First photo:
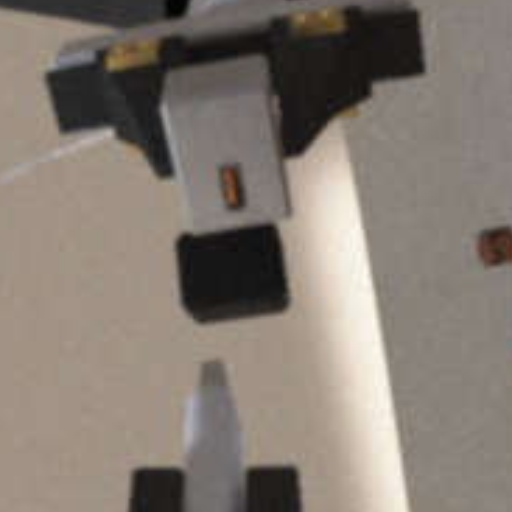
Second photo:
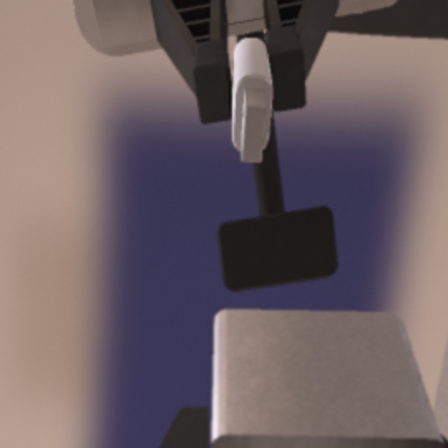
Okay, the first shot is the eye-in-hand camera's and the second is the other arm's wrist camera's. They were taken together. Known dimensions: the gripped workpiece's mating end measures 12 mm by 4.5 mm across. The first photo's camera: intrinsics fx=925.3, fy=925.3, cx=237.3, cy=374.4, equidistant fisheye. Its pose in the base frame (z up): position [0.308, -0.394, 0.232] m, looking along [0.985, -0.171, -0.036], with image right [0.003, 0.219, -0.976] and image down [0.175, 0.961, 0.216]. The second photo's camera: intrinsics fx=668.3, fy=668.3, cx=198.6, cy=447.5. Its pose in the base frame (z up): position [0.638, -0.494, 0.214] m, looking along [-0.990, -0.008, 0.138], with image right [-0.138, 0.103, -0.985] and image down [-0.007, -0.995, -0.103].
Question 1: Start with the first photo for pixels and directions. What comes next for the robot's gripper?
Shift the gripped workpiece 3.9 mm right and 13.3 mm closer to the camera. Then slide it straight in.
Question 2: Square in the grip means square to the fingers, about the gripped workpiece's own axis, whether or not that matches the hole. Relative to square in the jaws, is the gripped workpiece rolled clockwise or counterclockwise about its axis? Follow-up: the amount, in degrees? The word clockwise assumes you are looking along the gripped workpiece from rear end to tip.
counterclockwise, 11°
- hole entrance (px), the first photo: (233, 187)
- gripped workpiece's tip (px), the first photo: (216, 384)
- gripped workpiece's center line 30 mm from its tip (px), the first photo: (216, 483)
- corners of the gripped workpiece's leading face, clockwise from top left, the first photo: (199, 362), (221, 358), (234, 405), (212, 409)
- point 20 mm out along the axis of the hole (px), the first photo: (233, 221)
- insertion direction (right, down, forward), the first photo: [-0.01, -0.57, 0.82]
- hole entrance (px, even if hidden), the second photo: (299, 370)
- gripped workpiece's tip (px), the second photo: (253, 135)
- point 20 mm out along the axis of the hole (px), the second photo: (291, 302)
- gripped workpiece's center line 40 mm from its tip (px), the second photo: (249, 79)
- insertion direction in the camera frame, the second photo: [-0.03, 0.70, -0.71]
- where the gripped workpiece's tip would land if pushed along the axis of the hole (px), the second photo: (266, 303)
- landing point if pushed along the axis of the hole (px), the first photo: (218, 234)
